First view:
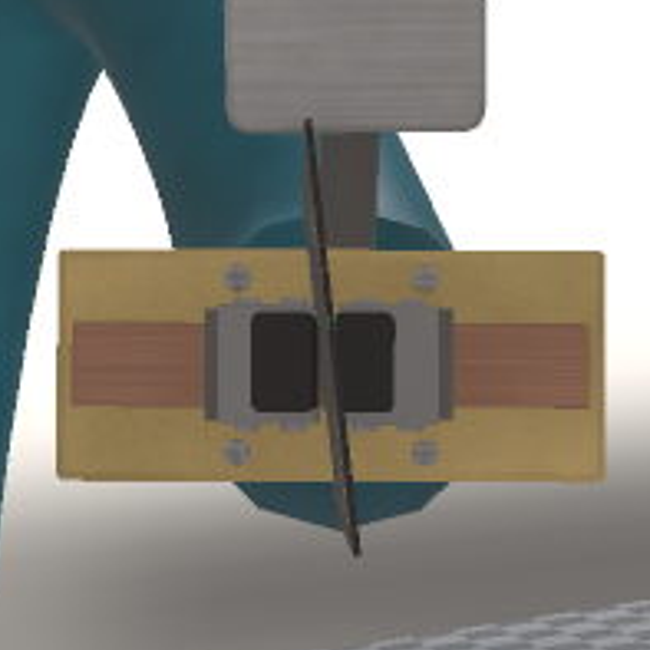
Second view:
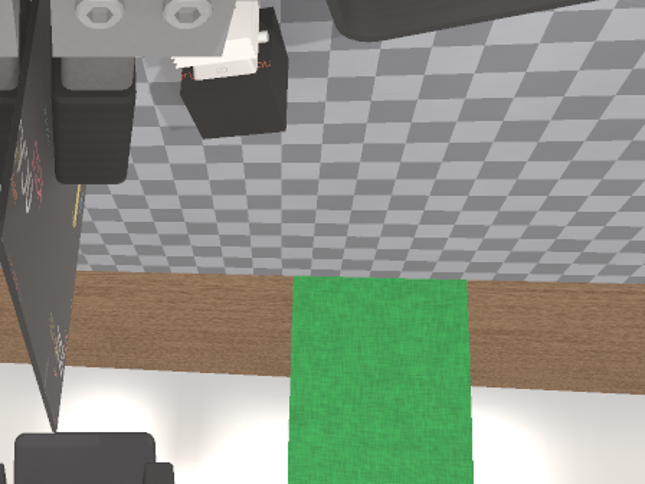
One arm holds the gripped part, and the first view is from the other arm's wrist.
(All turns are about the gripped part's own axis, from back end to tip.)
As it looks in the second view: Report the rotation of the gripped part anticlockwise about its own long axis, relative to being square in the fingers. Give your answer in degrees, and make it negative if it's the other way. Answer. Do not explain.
-7
